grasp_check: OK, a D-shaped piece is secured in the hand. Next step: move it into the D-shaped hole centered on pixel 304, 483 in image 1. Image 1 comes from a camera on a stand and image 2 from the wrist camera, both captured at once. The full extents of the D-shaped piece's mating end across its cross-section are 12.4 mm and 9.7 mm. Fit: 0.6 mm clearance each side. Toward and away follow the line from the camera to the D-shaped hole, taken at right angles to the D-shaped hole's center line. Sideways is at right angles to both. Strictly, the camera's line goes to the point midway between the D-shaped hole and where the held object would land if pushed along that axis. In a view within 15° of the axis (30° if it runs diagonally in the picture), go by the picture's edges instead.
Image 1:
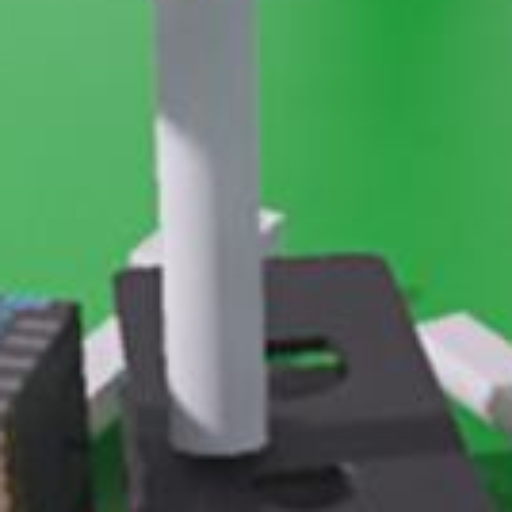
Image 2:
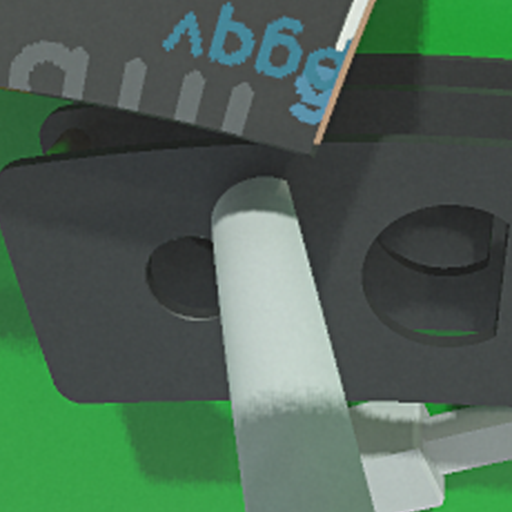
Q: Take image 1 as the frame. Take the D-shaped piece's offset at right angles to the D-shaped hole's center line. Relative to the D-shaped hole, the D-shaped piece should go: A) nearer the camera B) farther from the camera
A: A
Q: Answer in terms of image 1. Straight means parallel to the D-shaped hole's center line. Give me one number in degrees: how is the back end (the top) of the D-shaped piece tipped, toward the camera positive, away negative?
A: -14°
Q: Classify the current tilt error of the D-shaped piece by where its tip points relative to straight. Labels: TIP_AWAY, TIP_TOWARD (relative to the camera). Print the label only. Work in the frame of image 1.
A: TIP_TOWARD
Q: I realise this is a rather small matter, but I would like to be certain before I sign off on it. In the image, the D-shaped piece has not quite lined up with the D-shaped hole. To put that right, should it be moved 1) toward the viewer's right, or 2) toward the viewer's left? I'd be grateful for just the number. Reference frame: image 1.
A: 1
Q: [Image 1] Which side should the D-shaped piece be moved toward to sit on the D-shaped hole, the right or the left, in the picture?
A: right
